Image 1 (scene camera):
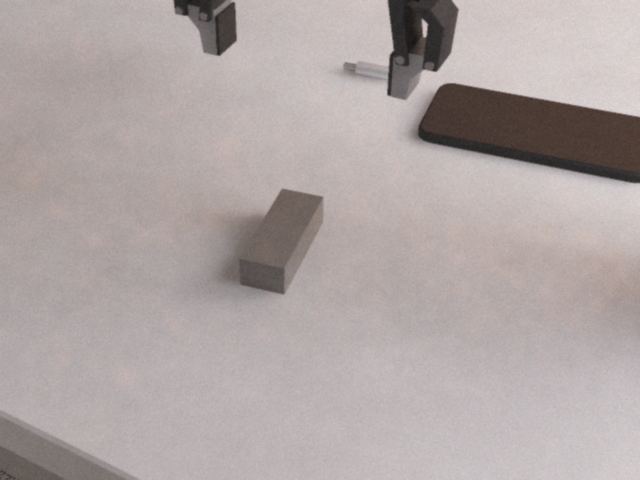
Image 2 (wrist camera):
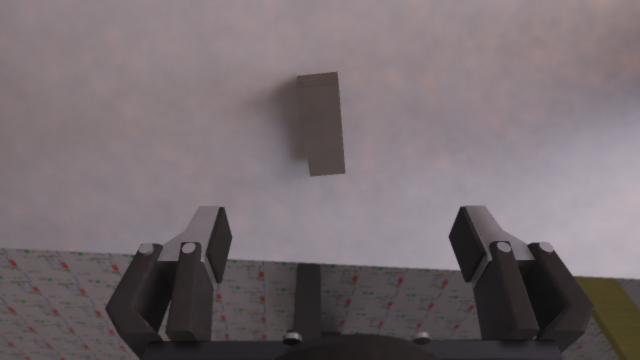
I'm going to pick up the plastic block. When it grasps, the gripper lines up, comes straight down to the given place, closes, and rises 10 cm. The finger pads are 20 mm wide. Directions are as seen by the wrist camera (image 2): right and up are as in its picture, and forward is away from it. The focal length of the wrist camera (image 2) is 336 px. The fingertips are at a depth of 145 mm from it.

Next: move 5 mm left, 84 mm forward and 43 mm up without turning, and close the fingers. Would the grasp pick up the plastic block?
No.

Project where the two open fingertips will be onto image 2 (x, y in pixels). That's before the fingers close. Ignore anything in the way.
(254, 143) and (397, 143)

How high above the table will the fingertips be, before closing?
24 mm
